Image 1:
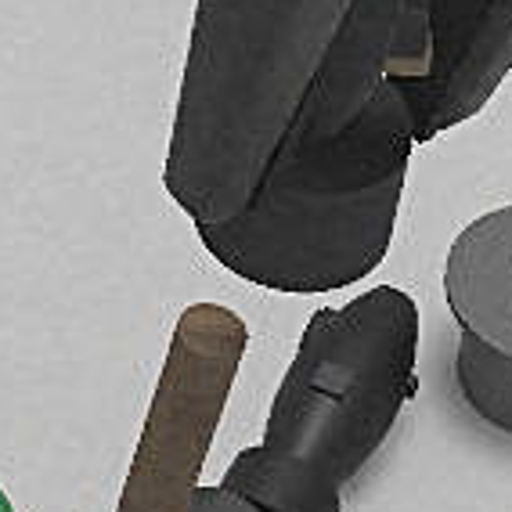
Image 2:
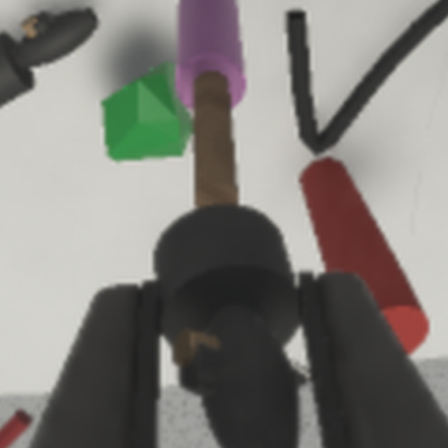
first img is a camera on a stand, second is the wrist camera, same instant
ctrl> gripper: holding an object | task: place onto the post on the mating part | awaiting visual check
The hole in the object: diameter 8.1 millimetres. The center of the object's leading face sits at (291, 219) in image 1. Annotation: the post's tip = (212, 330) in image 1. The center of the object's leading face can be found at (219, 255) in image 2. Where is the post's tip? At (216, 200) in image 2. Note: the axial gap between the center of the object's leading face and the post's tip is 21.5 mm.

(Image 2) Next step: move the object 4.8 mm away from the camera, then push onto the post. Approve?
Not yet. Tilt the object's tail end 6 deg left and 3 deg toward the camera, pivoting on its leading end. Then make that move, and guide it straight on.
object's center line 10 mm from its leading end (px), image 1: (305, 145)
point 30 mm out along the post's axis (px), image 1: (282, 124)
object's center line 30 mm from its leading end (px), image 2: (253, 408)
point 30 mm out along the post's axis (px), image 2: (222, 318)
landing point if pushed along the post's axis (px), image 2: (215, 176)
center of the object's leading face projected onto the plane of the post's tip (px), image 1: (240, 363)

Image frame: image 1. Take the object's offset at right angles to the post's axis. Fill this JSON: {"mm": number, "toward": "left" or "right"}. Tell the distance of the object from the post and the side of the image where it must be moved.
{"mm": 3.8, "toward": "left"}

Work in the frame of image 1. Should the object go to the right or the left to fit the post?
It should go to the left.
